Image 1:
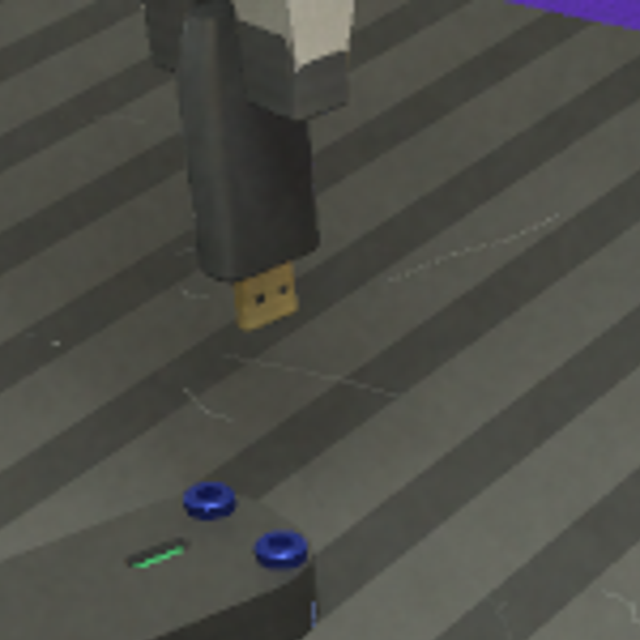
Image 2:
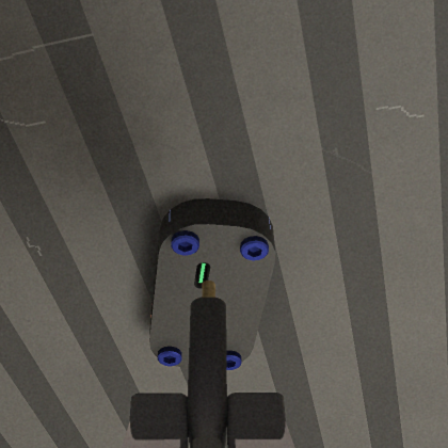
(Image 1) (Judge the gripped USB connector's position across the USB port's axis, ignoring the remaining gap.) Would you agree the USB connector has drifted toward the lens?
No

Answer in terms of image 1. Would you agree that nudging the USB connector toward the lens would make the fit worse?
No

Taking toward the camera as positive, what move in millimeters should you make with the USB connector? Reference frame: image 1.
11 mm

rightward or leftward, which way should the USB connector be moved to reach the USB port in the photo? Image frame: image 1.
leftward

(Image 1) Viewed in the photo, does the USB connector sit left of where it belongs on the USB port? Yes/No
No

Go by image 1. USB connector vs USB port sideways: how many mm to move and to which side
16 mm, left

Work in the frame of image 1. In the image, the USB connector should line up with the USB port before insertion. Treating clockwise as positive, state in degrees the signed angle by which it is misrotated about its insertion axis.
-7.0°

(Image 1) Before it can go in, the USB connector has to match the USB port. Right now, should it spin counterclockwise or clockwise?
clockwise
